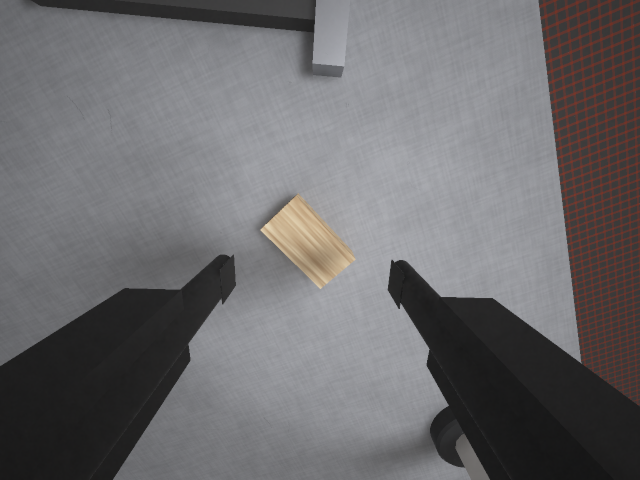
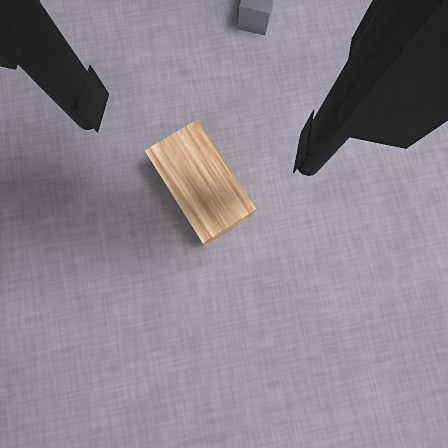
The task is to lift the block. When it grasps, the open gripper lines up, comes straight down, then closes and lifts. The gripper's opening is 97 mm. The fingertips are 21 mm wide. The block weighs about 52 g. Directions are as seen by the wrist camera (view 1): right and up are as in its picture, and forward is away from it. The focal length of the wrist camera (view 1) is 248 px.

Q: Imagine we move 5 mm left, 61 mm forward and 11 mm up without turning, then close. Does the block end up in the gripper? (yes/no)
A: no

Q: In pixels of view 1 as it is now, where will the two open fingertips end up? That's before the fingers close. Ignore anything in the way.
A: [253, 249] and [364, 252]

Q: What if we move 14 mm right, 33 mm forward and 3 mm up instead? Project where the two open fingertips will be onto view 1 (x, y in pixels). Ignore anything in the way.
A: [268, 260] and [395, 264]

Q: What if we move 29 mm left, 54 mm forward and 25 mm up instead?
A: [222, 233] and [337, 236]

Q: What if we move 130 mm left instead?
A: [26, 270] and [183, 274]

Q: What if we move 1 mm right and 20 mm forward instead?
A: [246, 266] and [382, 270]
